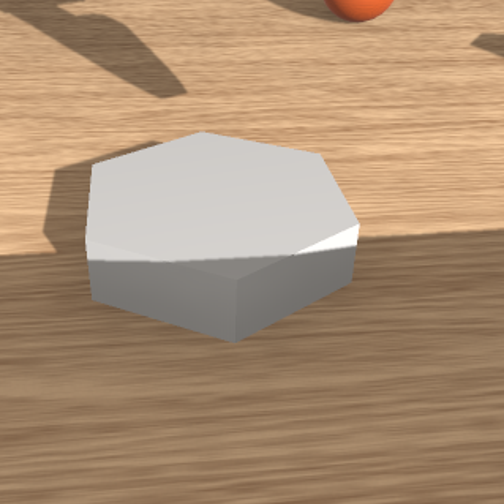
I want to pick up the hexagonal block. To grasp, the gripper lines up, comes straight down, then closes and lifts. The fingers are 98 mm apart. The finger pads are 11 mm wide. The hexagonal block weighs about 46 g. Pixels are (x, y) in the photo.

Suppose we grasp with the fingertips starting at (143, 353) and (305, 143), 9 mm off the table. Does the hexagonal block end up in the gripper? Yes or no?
Yes
